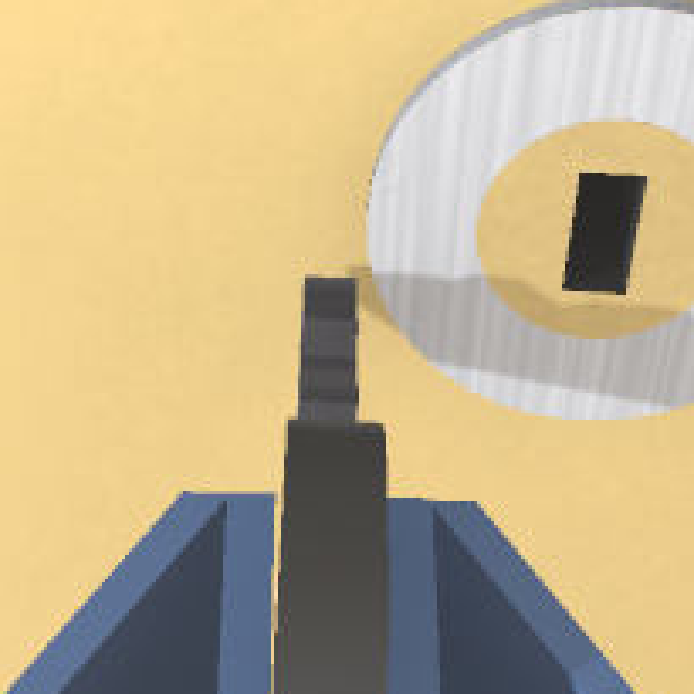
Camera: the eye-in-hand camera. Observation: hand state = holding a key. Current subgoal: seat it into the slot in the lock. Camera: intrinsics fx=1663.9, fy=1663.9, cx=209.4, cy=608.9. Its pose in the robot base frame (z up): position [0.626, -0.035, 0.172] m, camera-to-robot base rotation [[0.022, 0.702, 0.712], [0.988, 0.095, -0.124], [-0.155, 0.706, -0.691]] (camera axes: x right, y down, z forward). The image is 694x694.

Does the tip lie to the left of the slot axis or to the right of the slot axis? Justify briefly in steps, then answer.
Tip at (329, 292), slot at (603, 234)
Gap along the axis ≈ 0.3 mm
Pushed straight in, it lands at (329, 289)
Its miss has a component of 267.6 px left
Scale that way ≈ 20.4 px/mm
Offset = 267.6 / 20.4 = 13.1 mm
=> Left

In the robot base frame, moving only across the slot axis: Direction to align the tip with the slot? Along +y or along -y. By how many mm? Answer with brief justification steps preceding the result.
Move right ≈ 13.1 mm, along [-0.01, 1.00, 0.00]
Move to the far side ≈ -4.1 mm, along [1.00, 0.01, 0.00]
y: 13.1 × 1.0 + -4.1 × 0.01 = 13.1 mm
=> +y, 13.1 mm

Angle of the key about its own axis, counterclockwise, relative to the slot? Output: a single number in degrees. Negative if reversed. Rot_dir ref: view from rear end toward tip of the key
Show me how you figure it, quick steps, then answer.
Across its tip, its midline runs from (303, 291) to (355, 293)
Matched to the slot, that would run from (303, 291) to (355, 292)
So it's rolled about 2° clockwise
=> -2

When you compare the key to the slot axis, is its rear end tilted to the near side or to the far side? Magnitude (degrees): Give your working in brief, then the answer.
If it were straight, the key would be seen about 35° from end-on
It's seen about 34° from end-on
Its rear end leans 35 - 34 = 1° to the near side, so its tip points to the far side
=> Near side, 1 degree

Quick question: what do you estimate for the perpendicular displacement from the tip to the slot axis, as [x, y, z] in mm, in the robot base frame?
[-4.3, 13.1, 0.0]

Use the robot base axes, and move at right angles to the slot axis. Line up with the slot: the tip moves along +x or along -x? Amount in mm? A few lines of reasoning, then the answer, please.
Move right ≈ 13.1 mm, along [-0.01, 1.00, 0.00]
Move to the far side ≈ -4.1 mm, along [1.00, 0.01, 0.00]
x: 13.1 × -0.01 + -4.1 × 1.0 = -4.2 mm
=> -x, 4.2 mm

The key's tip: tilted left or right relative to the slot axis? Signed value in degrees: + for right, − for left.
-5

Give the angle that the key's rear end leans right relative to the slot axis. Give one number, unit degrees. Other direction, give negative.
5

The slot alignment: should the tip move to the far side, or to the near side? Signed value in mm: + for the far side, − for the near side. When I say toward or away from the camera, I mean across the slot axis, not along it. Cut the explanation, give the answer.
-4.1

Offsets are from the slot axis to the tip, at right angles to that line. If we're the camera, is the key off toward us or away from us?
away from us
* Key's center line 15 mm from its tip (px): (324, 485)
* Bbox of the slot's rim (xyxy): [561, 171, 647, 294]
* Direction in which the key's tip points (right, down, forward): [0.07, -0.71, 0.71]
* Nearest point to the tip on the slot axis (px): (603, 237)
